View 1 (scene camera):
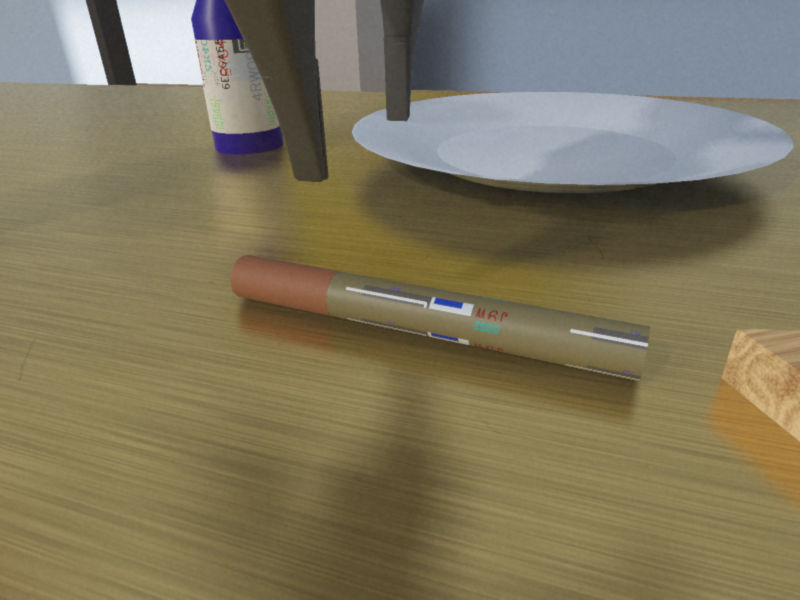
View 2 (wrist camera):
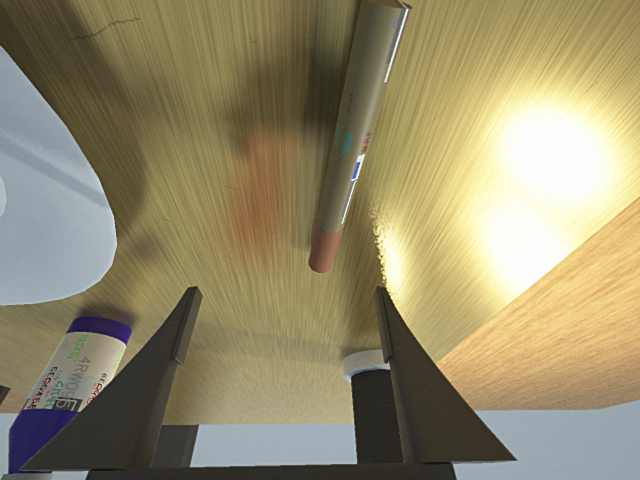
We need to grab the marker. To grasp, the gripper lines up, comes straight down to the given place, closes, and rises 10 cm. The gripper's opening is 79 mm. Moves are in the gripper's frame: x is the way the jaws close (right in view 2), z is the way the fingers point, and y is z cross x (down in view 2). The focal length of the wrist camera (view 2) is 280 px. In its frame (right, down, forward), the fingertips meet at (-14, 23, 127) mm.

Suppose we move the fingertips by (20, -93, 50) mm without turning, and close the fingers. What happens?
It's held firmly, and lifts cleanly.

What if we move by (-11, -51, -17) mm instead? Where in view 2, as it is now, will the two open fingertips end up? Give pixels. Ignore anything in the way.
(88, 250) and (377, 251)

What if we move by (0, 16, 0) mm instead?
(210, 307) and (369, 307)

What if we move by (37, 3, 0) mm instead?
(284, 294) and (452, 294)

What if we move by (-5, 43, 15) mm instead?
(220, 304) and (350, 304)
